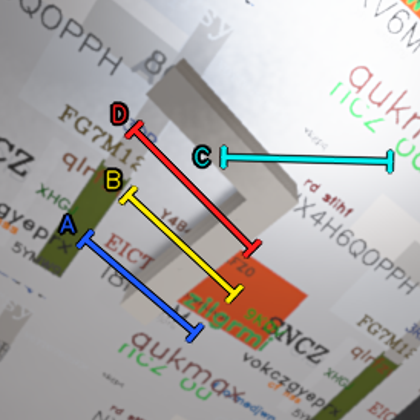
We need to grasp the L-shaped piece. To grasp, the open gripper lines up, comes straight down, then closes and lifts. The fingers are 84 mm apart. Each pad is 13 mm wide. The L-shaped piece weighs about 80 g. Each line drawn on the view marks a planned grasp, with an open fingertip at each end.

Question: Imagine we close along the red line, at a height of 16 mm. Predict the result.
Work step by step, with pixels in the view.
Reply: Open fingertips: (134, 129) and (252, 248)
Way in: clear.
The fingers overlap it by 12 mm from their tips.
Width at the pads: 17 mm
Once gripped, the pads press on it head-on.
Weight: about 80 g
Center of mass: (210, 204), 16 mm horizontally from the middle of where it's gripped
The pads can hold that.
Answer: It's held firmly, and lifts cleanly.
